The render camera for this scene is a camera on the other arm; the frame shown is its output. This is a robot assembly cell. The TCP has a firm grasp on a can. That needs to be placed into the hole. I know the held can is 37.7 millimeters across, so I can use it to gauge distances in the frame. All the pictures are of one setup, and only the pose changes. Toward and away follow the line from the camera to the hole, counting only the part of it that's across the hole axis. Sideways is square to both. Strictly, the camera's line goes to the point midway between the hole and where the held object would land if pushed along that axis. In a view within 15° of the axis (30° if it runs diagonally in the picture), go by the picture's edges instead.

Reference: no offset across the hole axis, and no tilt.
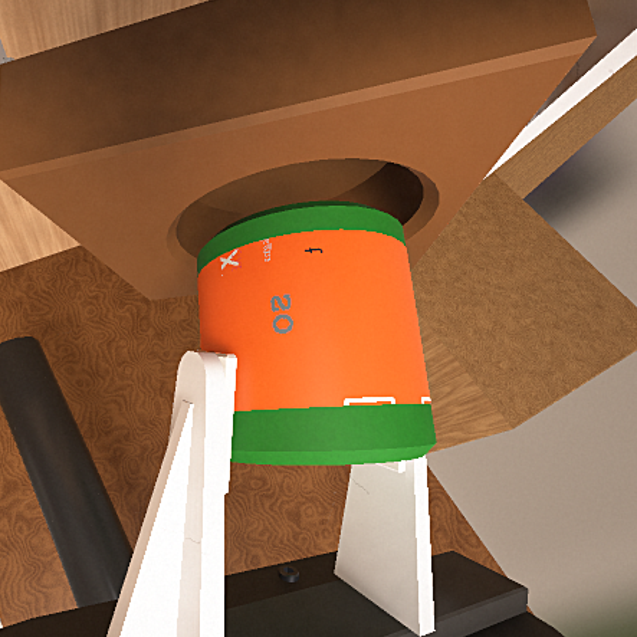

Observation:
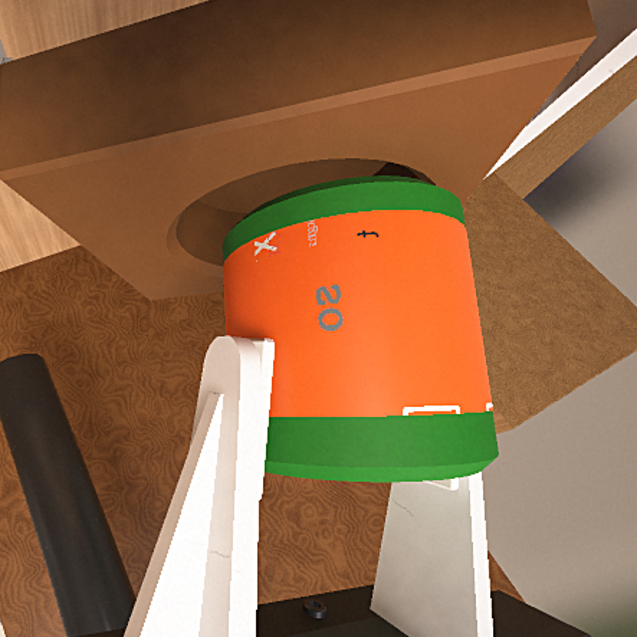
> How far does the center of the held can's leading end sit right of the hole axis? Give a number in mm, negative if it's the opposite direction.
6.8
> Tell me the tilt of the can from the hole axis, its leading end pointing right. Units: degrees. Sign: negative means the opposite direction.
1
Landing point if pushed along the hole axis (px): (328, 214)

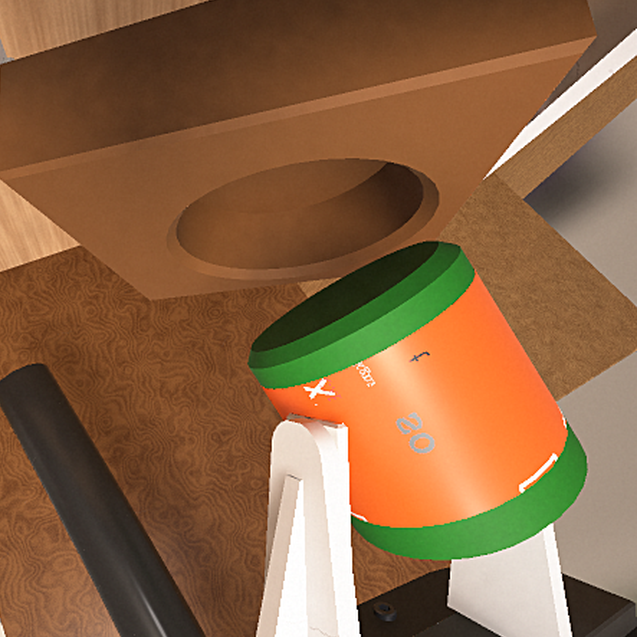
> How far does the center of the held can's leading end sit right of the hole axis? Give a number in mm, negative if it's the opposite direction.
6.2
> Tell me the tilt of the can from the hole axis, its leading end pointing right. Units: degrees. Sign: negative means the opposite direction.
-25
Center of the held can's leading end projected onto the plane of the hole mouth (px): (325, 218)

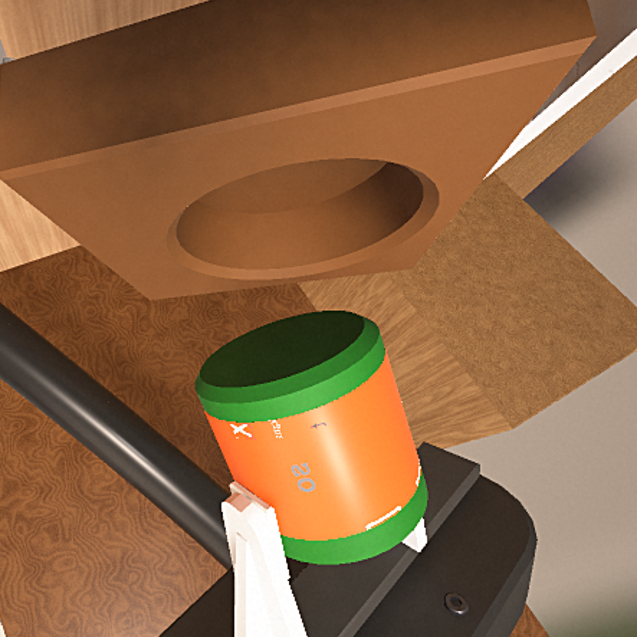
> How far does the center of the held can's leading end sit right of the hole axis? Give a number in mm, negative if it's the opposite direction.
-4.9
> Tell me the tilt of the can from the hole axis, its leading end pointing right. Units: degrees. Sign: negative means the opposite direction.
-13
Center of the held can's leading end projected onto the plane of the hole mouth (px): (268, 252)

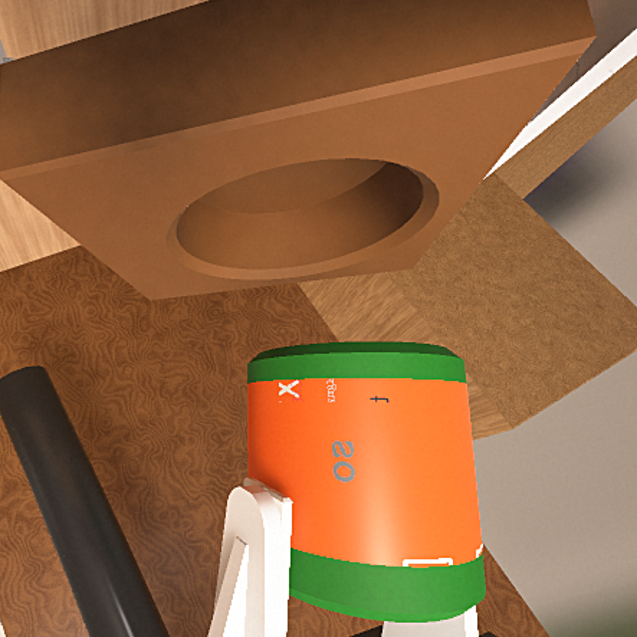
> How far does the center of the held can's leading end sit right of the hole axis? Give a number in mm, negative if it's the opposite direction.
7.4
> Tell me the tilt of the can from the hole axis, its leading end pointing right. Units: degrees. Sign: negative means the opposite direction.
4
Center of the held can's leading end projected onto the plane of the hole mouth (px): (332, 243)
